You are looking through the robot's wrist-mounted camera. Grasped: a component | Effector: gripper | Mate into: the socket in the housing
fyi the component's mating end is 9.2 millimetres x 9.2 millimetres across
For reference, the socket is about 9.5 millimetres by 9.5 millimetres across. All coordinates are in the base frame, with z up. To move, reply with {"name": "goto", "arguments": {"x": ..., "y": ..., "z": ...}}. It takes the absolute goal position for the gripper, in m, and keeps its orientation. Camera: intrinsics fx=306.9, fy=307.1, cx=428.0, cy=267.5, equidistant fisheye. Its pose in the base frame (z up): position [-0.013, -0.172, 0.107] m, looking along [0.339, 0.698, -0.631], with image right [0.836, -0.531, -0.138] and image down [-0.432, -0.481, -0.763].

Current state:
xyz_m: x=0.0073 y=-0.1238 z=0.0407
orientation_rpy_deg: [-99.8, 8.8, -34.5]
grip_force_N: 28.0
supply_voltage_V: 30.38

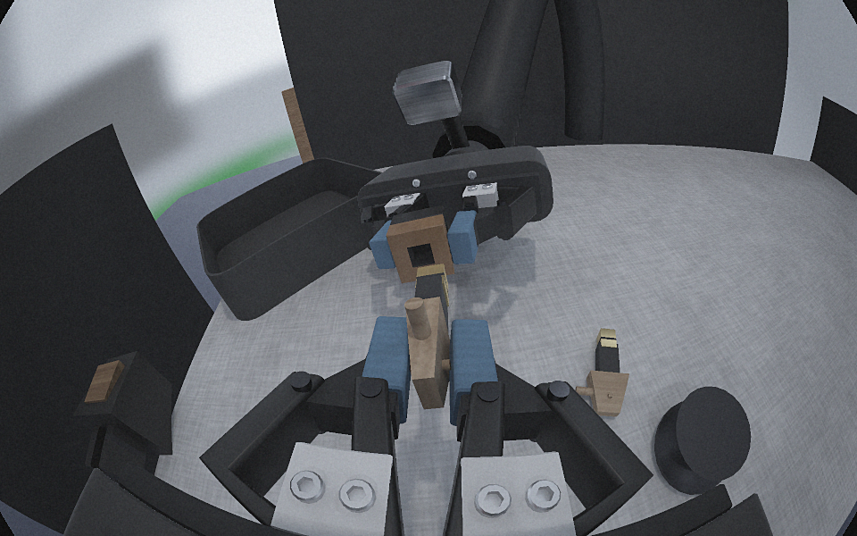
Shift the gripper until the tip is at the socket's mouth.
{"name": "goto", "arguments": {"x": 0.0118, "y": -0.1073, "z": 0.0381}}
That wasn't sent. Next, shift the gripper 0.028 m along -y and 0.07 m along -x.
{"name": "goto", "arguments": {"x": -0.0627, "y": -0.1518, "z": 0.0407}}
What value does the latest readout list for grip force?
28.0 N
